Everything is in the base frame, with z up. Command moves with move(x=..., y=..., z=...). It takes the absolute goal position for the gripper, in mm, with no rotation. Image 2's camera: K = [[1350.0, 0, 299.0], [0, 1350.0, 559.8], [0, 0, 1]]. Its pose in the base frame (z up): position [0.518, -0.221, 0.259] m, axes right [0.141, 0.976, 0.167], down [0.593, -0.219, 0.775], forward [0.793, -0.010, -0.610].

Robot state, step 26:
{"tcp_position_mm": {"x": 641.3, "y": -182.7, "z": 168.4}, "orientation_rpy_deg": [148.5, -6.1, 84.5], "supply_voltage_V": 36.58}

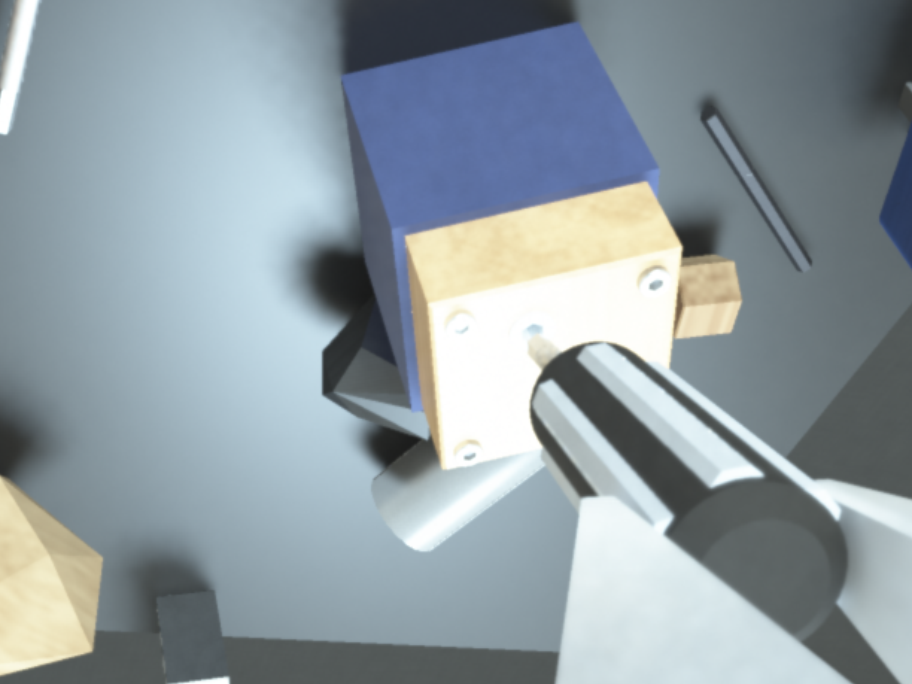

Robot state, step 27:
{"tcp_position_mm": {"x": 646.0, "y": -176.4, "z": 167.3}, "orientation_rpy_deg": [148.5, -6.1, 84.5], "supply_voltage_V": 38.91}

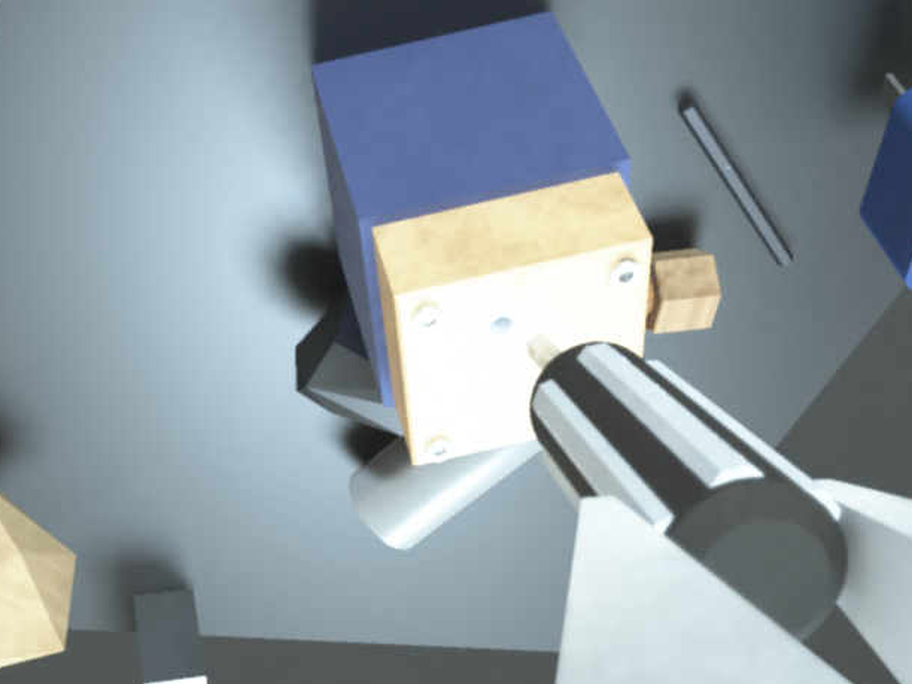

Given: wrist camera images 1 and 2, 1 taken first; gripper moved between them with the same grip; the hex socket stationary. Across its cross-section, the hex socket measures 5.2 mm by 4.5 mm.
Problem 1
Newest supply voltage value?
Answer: 38.91 V

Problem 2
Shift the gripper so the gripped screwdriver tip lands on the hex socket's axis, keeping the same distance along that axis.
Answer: move(x=647.0, y=-181.1, z=167.3)
